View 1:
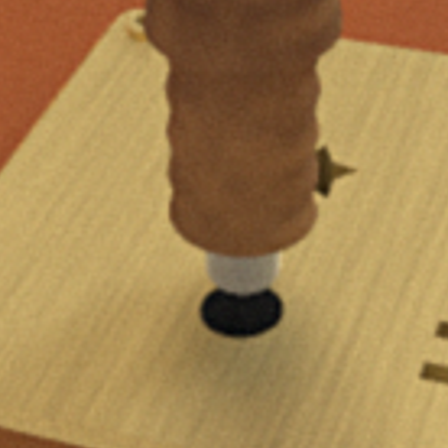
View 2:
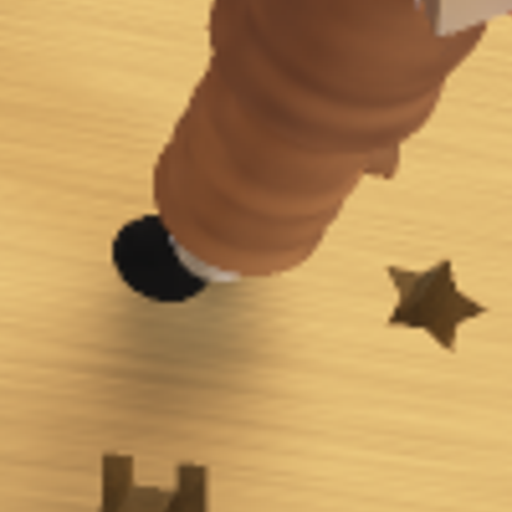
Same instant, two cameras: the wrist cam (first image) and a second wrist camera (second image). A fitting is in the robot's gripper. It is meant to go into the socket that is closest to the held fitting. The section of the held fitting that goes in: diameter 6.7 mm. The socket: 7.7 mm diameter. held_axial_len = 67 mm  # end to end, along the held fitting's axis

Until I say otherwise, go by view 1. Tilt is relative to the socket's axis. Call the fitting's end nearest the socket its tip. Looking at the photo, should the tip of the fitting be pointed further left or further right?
It should be pointed further right.

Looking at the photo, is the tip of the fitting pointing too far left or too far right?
It's pointing too far left.

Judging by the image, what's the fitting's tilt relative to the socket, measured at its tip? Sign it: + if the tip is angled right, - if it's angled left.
-2.4°

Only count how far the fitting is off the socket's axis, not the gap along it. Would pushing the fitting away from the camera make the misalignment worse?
Yes

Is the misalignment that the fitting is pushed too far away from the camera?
Yes

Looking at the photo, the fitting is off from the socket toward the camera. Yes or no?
No
